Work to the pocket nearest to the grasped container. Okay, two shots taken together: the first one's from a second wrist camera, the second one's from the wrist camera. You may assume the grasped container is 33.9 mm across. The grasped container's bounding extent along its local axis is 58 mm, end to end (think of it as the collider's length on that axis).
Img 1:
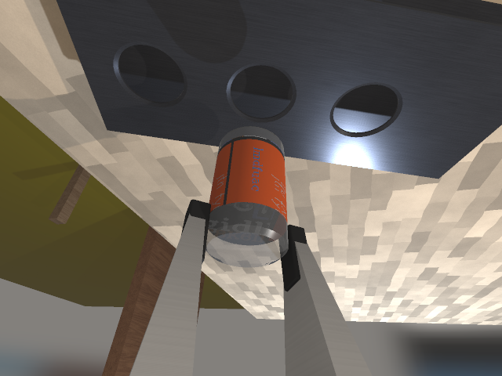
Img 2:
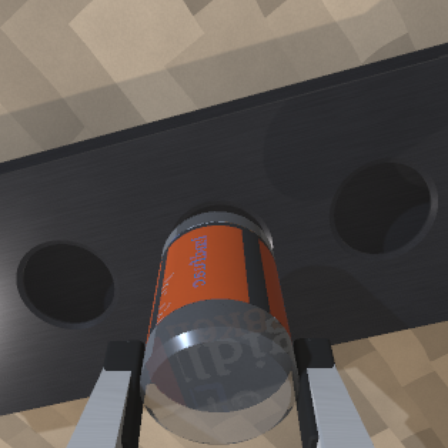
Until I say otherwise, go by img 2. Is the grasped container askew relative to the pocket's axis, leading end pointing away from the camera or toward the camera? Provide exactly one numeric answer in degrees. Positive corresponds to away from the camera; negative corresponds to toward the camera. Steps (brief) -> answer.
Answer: If it were straight, the grasped container would be seen about 25° from end-on
It's seen about 29° from end-on
Its rear end leans 29 - 25 = 4° away from the camera, so its leading end points toward the camera
Answer: -4
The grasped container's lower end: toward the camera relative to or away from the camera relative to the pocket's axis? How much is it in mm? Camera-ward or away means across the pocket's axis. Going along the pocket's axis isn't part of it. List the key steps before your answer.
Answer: Img 2: leading end at x=217, y=259, pocket at x=220, y=250
Img 1: leading end at x=251, y=149, pocket at x=261, y=95
Let g be the gap along the axis, d the offset away from img 2's camera, and s the offset to the right in img 2
s ≈ -0.9 mm
In img 2 it looks 2.8 mm out along the axis: 0.41 g + 0.91 d + 0.01 s = 2.8
In img 1 it looks 27.2 mm out along the axis: 0.59 g - 0.76 d - 0.27 s = 27.2
Solving: g = 31.4 mm, d = -11.1 mm
Answer: Toward, 11.1 mm
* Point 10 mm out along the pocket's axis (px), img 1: x=260, y=107
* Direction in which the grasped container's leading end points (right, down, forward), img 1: [0.04, -0.77, 0.63]
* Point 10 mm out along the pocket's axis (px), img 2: x=220, y=262
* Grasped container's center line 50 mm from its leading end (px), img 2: x=219, y=370
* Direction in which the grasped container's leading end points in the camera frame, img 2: [-0.02, -0.55, 0.84]
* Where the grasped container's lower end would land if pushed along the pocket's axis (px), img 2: x=217, y=222
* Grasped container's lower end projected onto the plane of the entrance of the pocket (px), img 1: x=255, y=110
